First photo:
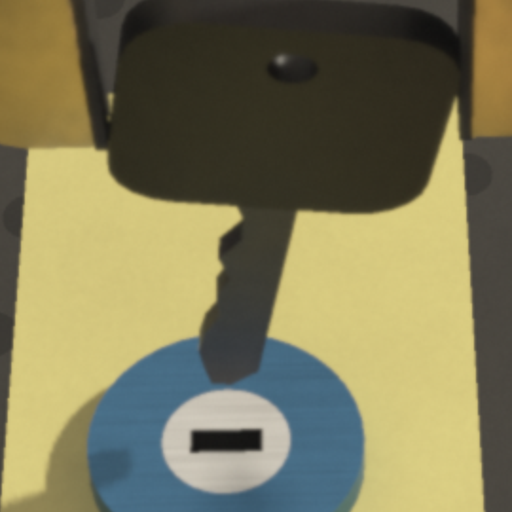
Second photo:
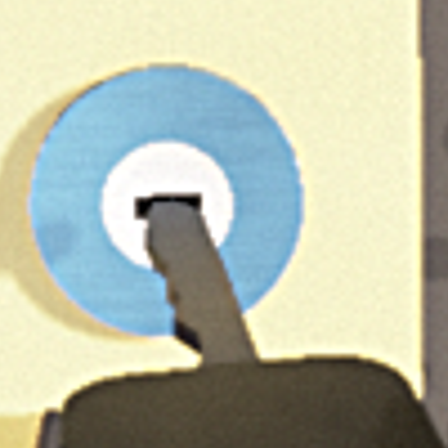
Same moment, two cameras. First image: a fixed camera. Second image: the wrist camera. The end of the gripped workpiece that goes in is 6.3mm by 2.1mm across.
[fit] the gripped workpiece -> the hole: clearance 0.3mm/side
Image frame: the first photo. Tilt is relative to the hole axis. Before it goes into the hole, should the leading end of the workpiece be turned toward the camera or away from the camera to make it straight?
toward

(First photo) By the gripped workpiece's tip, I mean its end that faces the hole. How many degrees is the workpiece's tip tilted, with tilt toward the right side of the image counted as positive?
-7°

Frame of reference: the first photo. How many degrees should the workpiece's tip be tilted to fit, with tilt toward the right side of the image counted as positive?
7°

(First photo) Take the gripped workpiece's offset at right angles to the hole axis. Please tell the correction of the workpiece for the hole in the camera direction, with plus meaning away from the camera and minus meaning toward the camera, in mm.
-2 mm

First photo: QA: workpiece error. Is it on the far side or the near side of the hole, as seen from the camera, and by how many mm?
Far side, 2 mm
